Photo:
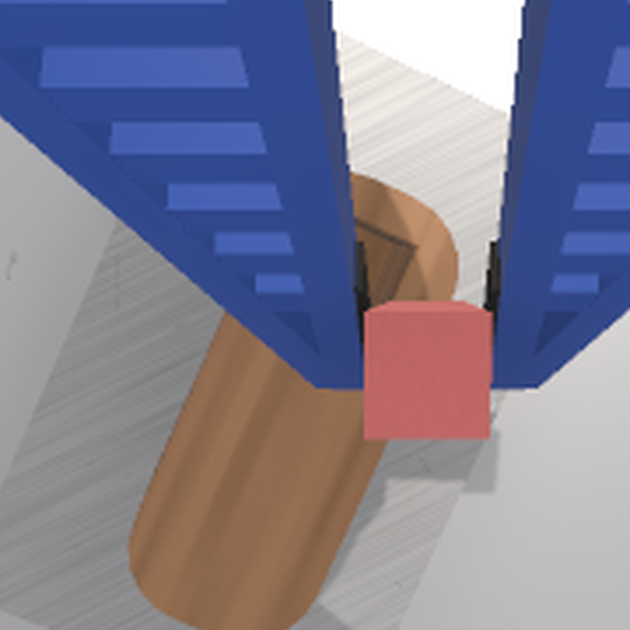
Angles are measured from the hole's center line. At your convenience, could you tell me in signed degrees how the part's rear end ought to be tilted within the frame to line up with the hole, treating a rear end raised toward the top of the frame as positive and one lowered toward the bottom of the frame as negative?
-3°

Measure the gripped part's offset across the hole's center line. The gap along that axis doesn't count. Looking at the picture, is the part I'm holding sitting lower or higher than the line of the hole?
lower

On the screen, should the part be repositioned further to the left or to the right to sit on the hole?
It should be repositioned further to the left.

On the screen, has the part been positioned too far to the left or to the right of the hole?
It has been positioned too far to the right.

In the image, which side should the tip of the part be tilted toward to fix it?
Left

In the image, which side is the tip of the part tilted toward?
Right

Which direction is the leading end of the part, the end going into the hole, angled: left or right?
right

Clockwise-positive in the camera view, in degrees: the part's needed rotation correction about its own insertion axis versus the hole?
24°

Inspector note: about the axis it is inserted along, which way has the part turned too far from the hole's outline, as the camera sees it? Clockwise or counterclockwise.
counterclockwise

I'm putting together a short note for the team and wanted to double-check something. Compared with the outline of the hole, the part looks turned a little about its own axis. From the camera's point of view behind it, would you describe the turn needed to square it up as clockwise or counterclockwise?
Clockwise
